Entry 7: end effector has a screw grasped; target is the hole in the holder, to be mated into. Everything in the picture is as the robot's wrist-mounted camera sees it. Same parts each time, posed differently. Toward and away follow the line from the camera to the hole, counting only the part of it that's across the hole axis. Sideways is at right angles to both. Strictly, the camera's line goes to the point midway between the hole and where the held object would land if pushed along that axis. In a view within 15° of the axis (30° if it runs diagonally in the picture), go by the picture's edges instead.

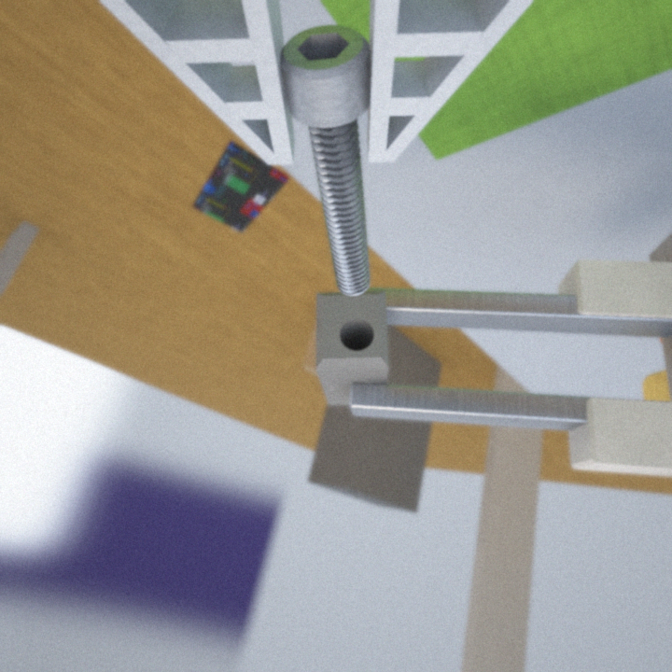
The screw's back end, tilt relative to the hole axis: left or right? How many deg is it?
Left, 2°

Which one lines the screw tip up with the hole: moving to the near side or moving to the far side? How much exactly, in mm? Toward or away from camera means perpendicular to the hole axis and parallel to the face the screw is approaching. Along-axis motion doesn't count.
Near side, 2.7 mm

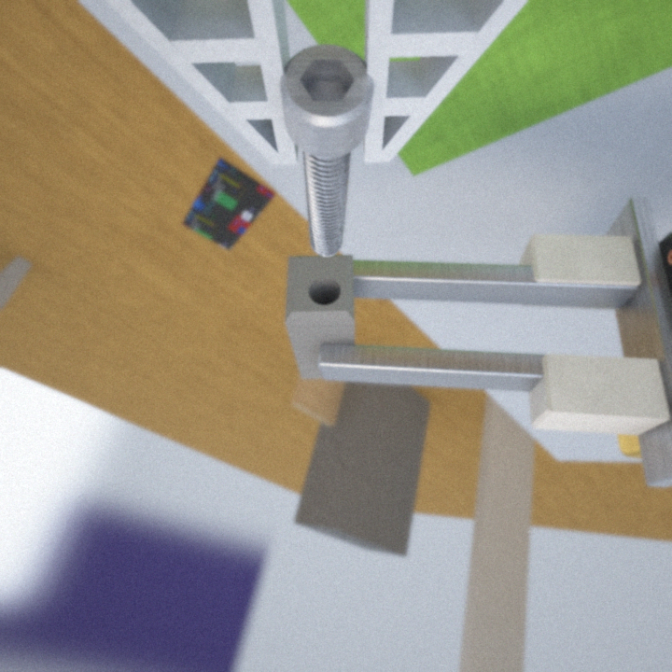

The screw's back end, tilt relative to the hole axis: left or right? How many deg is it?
Right, 2°

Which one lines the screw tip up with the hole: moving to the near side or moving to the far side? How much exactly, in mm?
Far side, 3.6 mm

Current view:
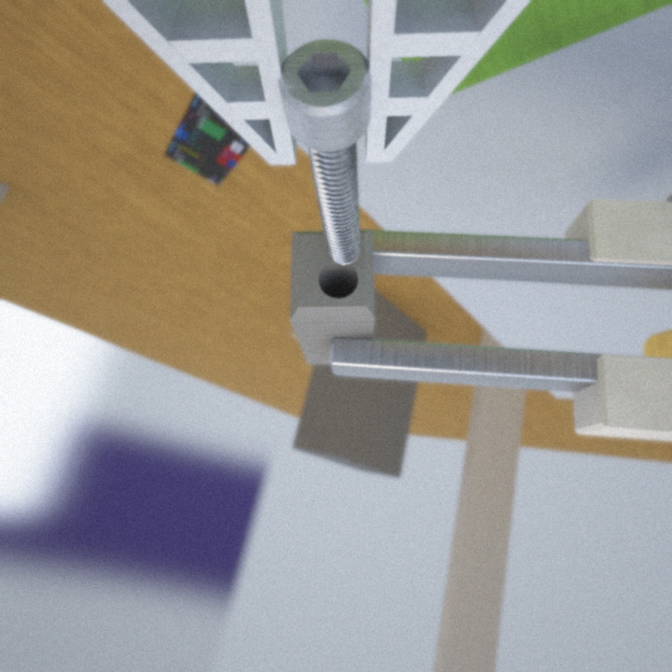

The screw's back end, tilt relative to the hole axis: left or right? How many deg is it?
Left, 2°

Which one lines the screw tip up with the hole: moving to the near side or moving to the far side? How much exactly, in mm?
Near side, 6.3 mm

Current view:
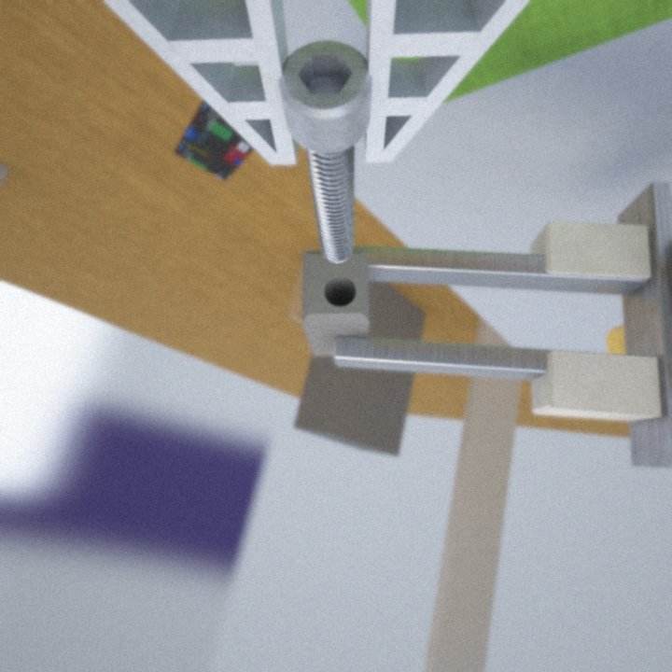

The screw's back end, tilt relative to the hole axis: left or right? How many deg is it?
0°

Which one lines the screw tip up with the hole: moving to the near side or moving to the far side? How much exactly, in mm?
0.0 mm

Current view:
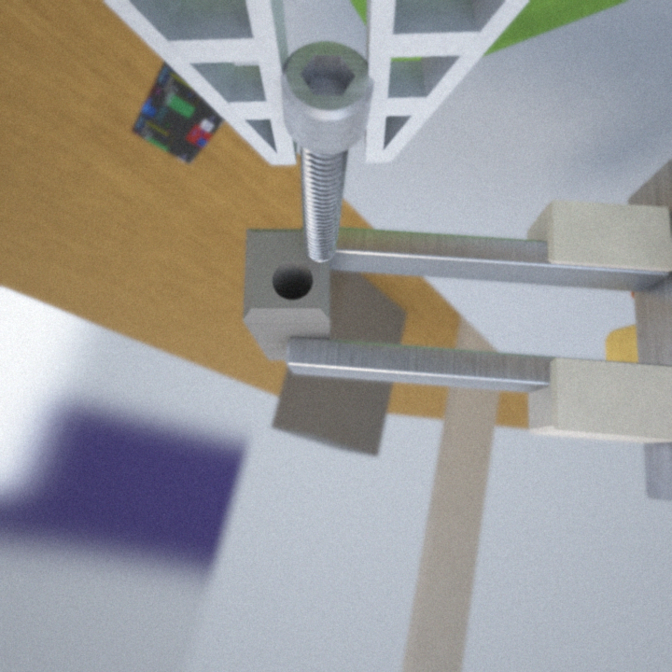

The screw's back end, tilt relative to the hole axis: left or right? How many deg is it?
Right, 3°

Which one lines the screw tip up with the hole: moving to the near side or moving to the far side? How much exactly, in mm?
Near side, 7.4 mm

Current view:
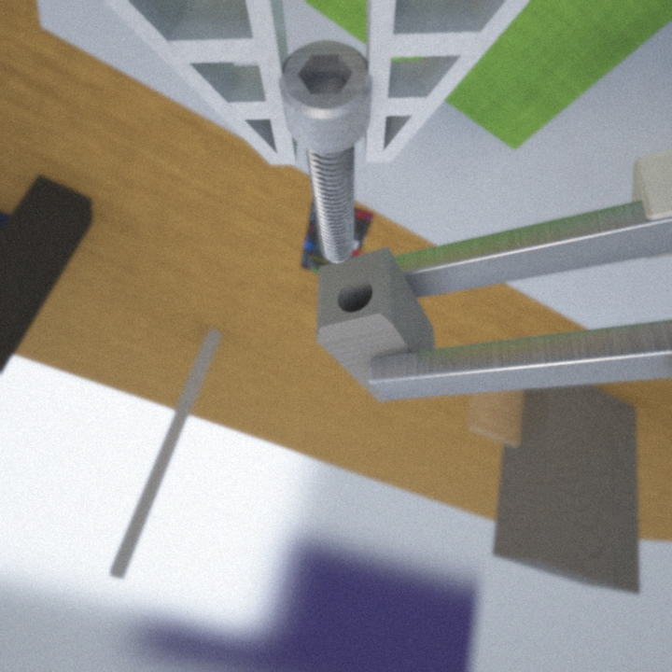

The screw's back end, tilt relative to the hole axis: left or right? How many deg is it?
Right, 13°

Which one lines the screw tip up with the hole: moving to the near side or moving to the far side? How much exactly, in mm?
Near side, 5.7 mm

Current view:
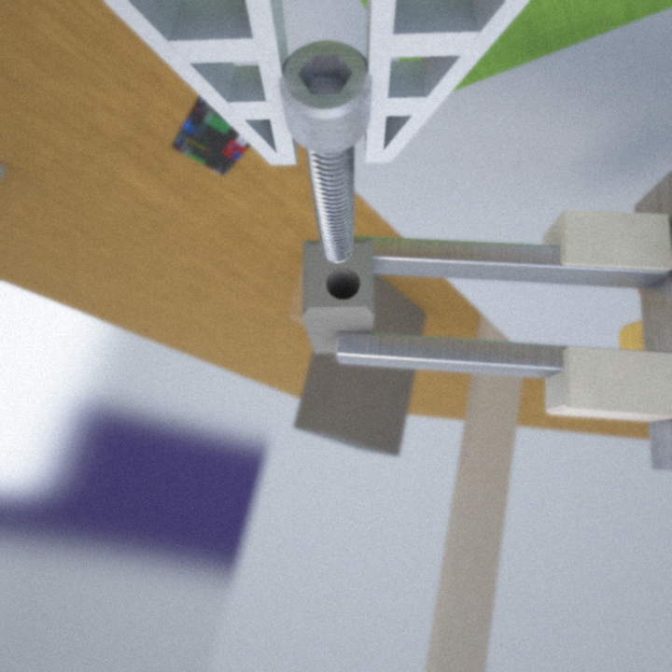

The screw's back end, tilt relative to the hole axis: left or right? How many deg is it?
0°

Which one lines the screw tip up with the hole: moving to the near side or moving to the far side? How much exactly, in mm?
Near side, 0.9 mm

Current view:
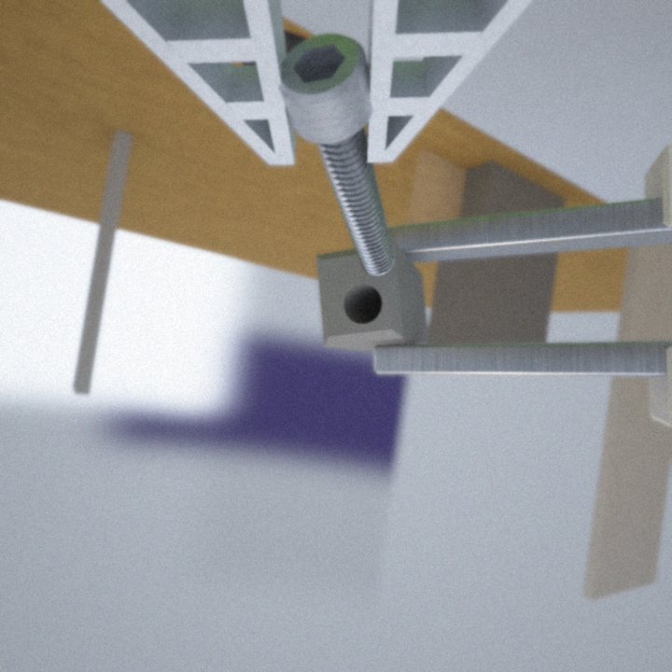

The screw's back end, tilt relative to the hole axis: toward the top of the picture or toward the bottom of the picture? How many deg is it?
Up, 18°
